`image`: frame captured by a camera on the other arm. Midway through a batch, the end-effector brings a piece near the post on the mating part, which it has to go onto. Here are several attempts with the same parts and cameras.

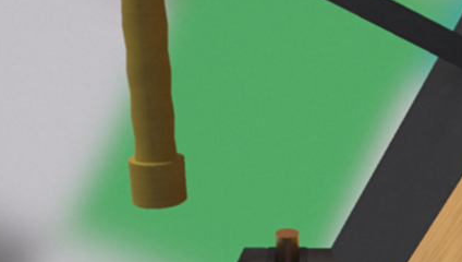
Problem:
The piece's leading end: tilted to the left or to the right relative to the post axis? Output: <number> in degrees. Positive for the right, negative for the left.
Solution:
0.1
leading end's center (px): [160, 200]

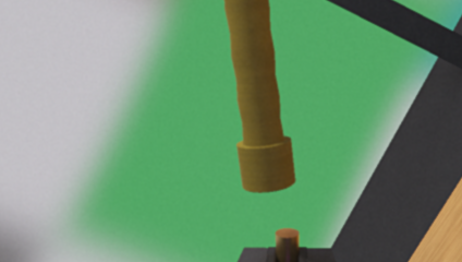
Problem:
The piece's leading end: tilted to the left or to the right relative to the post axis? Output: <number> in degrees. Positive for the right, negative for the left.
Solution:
5.9
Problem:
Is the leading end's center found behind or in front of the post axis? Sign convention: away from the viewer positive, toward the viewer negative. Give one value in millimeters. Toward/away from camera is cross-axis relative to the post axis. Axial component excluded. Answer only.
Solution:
-2.9
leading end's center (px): [269, 184]

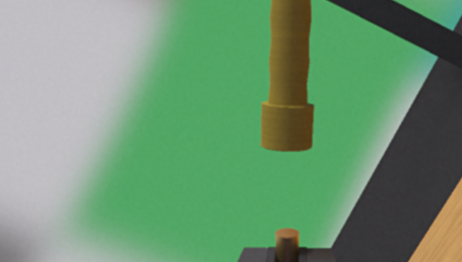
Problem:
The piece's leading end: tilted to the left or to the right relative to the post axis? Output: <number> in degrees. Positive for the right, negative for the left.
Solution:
-2.1
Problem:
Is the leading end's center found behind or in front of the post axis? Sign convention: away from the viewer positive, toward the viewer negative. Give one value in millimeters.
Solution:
4.4
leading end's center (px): [286, 146]

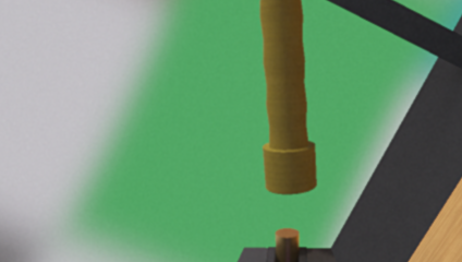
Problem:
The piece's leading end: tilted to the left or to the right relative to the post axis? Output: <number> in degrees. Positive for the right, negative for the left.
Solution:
3.0
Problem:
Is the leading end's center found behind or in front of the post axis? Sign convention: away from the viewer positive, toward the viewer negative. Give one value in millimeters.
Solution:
1.6
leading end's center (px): [291, 186]

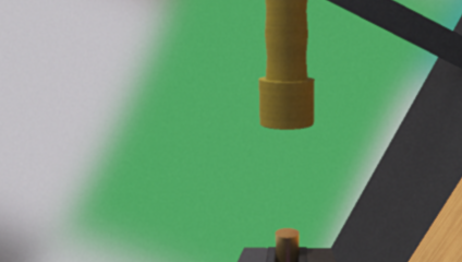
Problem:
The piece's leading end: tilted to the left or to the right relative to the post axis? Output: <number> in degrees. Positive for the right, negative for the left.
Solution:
0.0
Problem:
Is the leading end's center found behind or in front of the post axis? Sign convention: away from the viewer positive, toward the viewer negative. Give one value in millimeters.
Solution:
0.0
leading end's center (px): [286, 124]

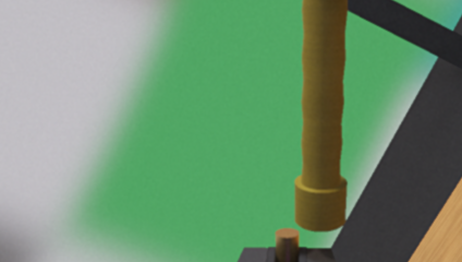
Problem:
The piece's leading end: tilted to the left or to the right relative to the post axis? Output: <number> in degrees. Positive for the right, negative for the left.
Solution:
0.0
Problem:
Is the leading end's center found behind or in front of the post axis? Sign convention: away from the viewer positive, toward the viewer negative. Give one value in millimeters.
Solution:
0.0
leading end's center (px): [320, 220]

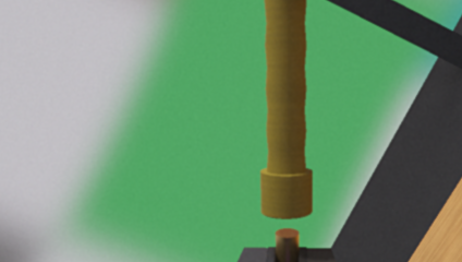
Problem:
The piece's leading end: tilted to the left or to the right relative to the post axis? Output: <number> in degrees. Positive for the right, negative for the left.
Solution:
0.1
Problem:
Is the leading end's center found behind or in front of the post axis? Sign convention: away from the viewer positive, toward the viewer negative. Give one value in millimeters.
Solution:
0.0
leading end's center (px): [286, 212]

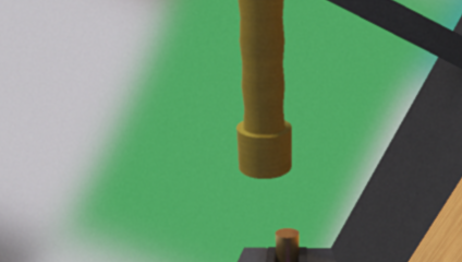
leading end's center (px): [265, 167]
